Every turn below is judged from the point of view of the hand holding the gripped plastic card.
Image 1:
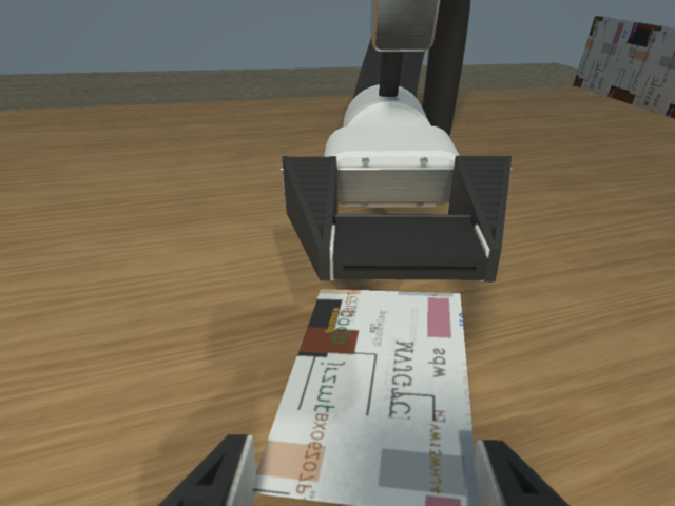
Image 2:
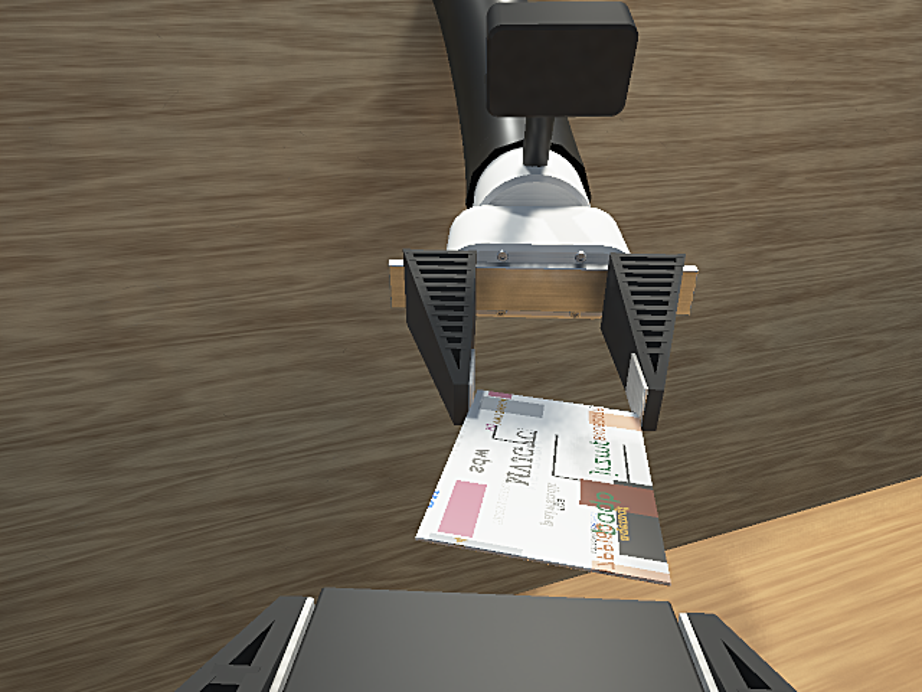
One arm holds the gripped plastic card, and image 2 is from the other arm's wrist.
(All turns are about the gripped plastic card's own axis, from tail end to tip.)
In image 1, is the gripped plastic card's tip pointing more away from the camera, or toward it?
Away
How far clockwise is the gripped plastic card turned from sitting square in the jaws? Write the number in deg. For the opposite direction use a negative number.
-3.9
